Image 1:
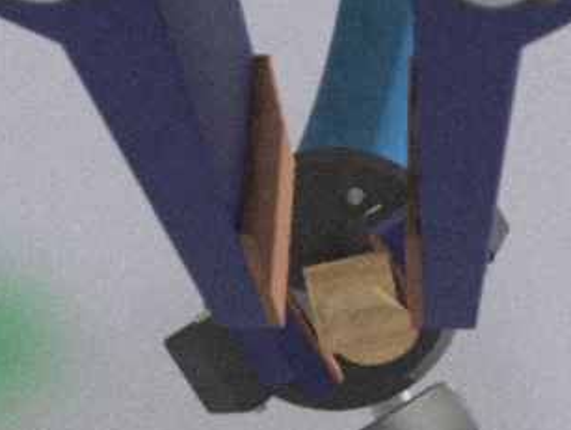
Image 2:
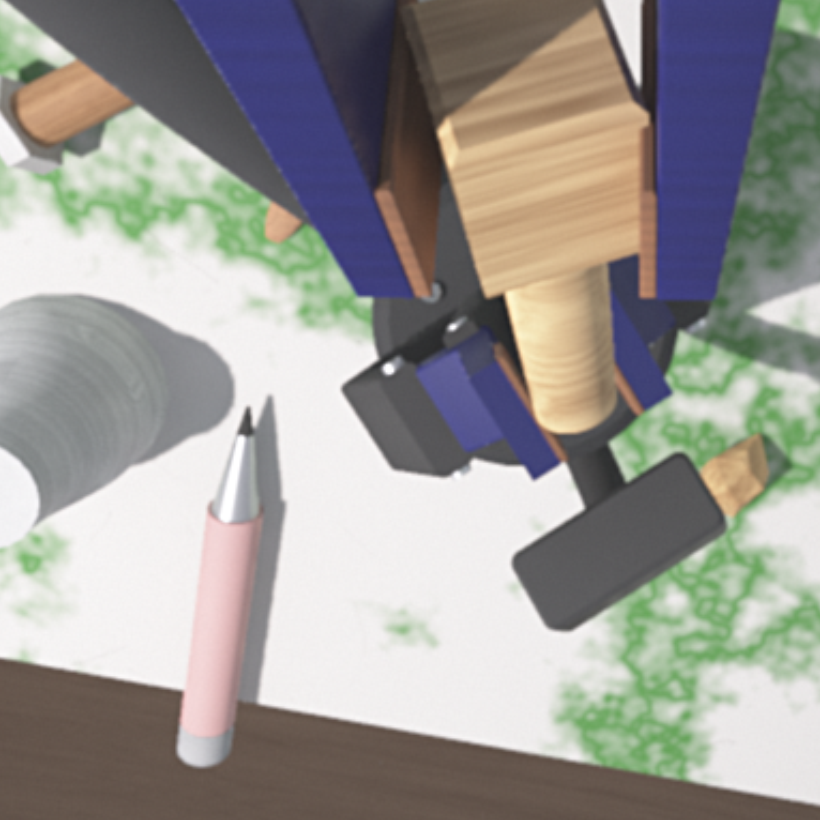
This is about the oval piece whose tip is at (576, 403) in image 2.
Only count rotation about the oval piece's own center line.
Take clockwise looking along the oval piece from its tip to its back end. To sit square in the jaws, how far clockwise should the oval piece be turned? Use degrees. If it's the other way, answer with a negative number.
-19
